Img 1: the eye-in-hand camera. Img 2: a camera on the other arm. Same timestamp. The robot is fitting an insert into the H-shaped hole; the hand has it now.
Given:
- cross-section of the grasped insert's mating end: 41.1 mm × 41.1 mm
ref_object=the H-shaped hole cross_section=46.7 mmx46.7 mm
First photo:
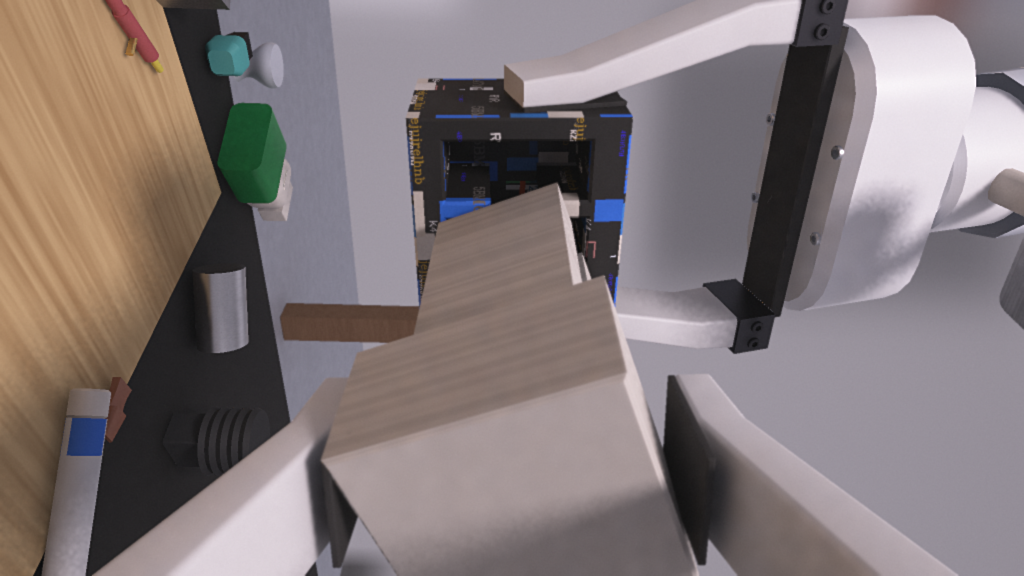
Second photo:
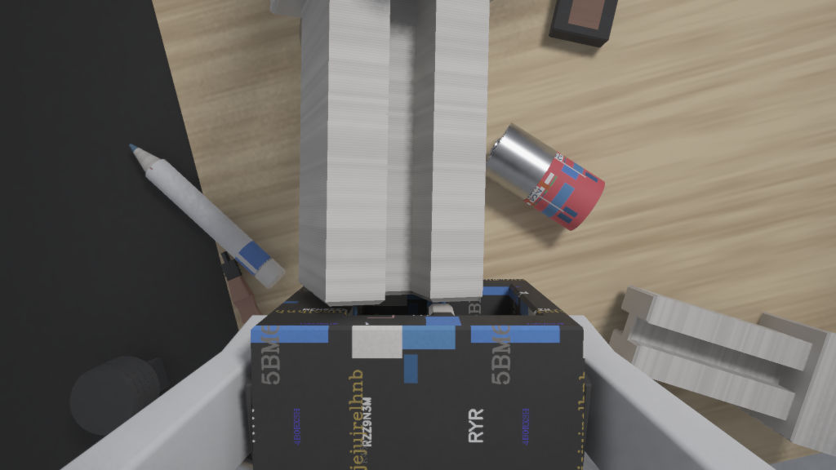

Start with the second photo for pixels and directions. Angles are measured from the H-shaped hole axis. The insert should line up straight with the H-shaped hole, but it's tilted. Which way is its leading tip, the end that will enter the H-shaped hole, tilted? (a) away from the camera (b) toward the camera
b

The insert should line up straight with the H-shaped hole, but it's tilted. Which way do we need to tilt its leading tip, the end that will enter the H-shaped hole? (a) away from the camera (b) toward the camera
a

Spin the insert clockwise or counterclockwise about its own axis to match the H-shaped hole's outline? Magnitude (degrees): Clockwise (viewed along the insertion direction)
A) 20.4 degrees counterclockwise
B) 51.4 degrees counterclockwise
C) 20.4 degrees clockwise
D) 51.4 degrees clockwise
C

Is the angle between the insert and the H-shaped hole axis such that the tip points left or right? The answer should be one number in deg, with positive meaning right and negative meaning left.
-1.1

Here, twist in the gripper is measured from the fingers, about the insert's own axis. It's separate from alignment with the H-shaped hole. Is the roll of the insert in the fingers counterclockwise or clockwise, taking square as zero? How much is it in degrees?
Counterclockwise, 19.3 degrees

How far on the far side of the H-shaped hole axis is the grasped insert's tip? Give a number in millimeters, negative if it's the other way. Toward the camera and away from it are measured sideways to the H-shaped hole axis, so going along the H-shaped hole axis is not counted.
-0.4
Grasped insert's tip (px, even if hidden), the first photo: [518, 254]
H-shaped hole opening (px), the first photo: [517, 210]
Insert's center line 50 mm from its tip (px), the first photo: [519, 335]
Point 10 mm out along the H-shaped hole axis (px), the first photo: [518, 223]
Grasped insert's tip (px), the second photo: [383, 292]
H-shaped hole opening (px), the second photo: [439, 297]
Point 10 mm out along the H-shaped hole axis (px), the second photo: [439, 261]
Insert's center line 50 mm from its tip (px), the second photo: [386, 113]
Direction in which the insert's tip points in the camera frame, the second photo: [-0.02, 1.00, 0.04]
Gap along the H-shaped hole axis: 1.3 mm
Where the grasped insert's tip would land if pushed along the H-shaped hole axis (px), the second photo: [383, 297]
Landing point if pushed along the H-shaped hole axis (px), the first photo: [518, 252]

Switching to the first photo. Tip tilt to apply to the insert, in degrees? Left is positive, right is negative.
+2.0°

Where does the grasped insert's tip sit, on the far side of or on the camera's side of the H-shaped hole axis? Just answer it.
Far side
